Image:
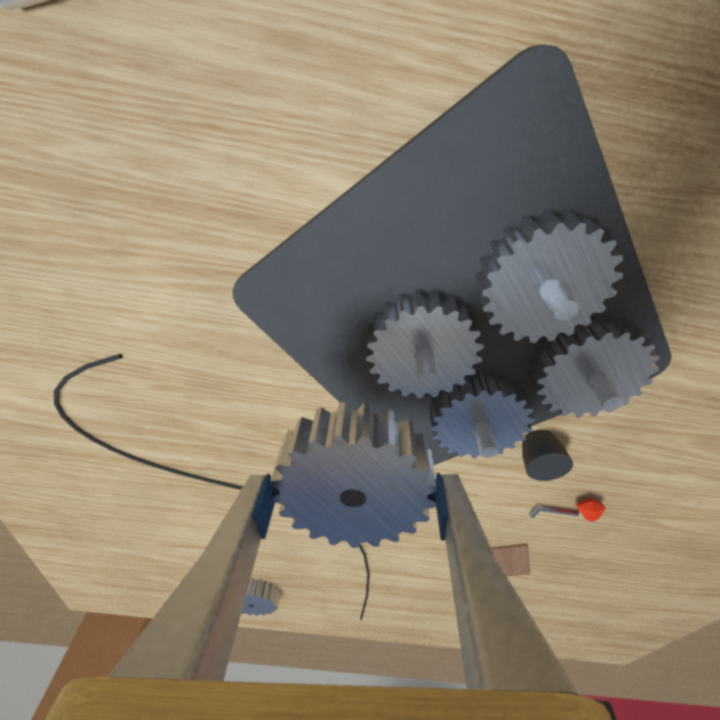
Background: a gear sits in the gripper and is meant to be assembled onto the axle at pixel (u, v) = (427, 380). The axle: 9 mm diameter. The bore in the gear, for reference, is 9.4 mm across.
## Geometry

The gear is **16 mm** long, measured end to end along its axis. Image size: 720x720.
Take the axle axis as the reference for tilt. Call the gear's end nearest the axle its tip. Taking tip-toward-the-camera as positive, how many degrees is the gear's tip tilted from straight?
-6 degrees
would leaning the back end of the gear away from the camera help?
yes
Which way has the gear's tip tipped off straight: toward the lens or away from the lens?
Away from the lens, by 6°.
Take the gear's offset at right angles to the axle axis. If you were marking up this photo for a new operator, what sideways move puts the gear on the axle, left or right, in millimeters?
Right, 31.2 mm
